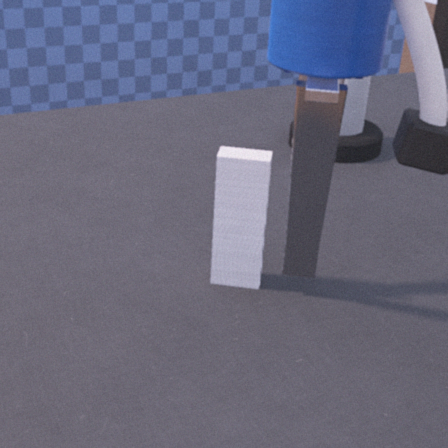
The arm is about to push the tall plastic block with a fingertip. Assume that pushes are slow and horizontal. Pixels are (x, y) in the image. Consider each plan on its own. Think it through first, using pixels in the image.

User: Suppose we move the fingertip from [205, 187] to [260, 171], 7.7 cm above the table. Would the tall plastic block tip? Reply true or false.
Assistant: Center of mass: [240, 219]
The push is 7.7 cm up, and the edge of the base is 0.9 cm past the center of mass.
Tipping takes table friction over about 0.1, and most tables have more.
Answer: true

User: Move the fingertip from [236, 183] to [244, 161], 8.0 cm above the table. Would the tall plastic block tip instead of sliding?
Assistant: Center of mass: [240, 219]
The push is 8.0 cm up, and the edge of the base is 0.8 cm past the center of mass.
Tipping takes table friction over about 0.1, and most tables have more.
Answer: Yes.
